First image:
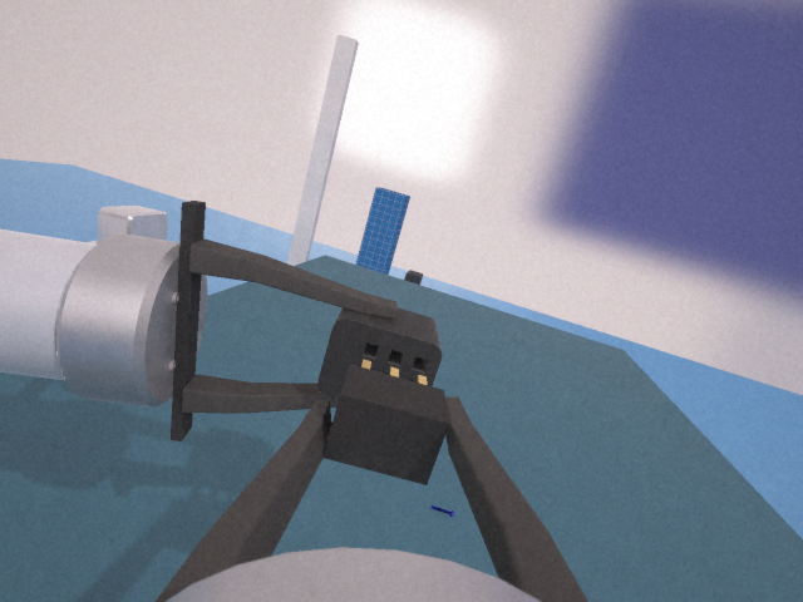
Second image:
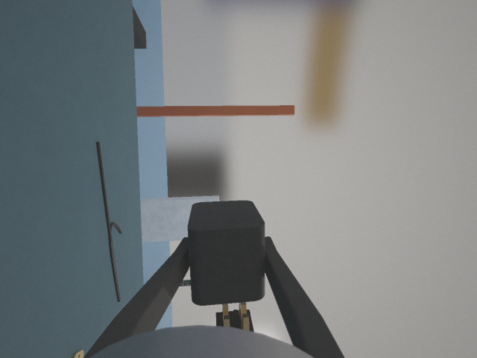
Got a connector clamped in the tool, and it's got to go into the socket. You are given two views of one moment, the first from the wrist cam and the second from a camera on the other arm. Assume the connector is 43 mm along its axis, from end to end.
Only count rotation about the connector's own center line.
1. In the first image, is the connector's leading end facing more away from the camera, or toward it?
Away

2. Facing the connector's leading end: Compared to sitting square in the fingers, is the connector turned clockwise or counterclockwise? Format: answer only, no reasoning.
Counterclockwise

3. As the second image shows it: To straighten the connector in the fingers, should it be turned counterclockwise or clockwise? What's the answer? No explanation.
Clockwise

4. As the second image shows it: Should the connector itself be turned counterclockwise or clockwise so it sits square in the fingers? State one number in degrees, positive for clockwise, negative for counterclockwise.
18

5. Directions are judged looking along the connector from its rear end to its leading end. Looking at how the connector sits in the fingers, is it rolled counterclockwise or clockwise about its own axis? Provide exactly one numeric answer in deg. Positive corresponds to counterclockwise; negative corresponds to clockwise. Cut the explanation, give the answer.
-18
